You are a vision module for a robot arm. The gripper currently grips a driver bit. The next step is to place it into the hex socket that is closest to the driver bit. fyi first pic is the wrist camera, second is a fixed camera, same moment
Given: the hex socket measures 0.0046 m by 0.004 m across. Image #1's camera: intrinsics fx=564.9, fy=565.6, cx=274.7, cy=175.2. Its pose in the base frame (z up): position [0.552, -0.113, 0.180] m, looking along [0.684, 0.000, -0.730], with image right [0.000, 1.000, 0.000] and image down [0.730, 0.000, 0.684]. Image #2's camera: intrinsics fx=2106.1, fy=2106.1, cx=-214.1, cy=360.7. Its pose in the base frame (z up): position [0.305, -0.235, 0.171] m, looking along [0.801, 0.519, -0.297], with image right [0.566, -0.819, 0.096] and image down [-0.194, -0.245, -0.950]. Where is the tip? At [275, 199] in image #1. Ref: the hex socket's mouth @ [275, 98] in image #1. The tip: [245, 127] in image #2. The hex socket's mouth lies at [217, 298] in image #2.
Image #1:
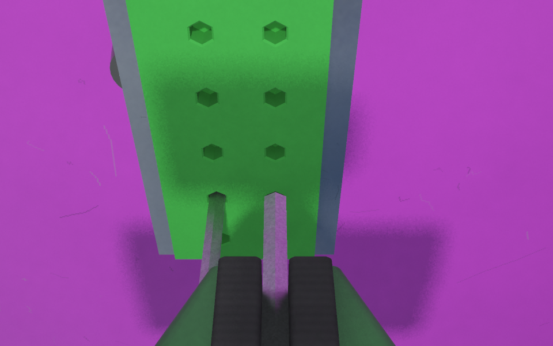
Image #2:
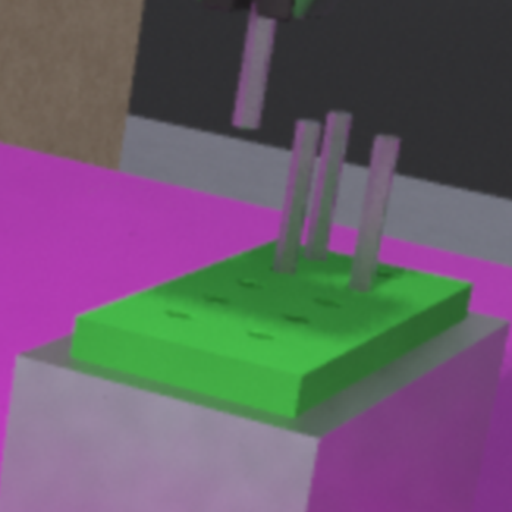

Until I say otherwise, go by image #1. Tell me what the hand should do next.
It's lined up and straight, so slide it straight in.
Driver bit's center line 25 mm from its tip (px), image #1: [275, 336]
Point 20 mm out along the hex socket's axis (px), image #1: [275, 166]
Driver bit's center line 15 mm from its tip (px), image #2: [260, 32]
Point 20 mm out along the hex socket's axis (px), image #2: [237, 177]
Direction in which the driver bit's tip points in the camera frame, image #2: [-0.10, 0.95, 0.30]
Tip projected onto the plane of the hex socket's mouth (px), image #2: [217, 298]
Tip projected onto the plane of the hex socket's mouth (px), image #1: [275, 99]

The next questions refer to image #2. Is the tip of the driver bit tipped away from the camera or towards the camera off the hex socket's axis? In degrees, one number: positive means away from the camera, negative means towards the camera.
0
